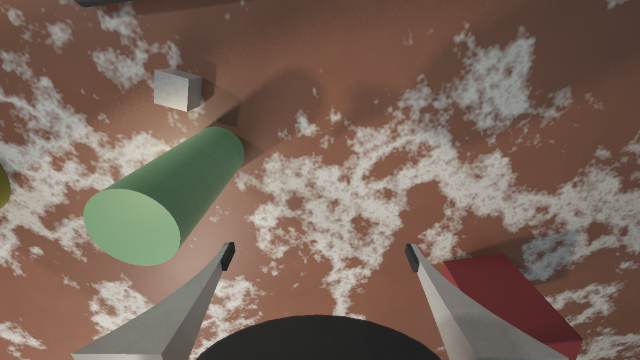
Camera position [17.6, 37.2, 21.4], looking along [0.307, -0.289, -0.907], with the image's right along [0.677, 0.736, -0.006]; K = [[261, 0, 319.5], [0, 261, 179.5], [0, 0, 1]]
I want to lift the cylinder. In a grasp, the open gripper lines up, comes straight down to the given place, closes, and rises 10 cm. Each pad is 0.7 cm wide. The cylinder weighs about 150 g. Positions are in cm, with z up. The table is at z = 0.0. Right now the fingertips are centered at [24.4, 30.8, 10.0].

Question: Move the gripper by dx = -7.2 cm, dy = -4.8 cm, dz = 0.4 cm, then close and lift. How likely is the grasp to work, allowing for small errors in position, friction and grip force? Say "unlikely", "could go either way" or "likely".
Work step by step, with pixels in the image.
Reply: Open fingertips: [60, 219] and [245, 220]
Their height above the table: 10.4 cm
Way in: clear.
The fingers overlap it by 0.9 cm from their tips.
Width at the pads: 4.3 cm
Once gripped, the pads press on it head-on.
Weight: about 150 g
Center of mass: [188, 179], 0.1 cm horizontally from the middle of where it's gripped
The pads can hold that.
Answer: likely
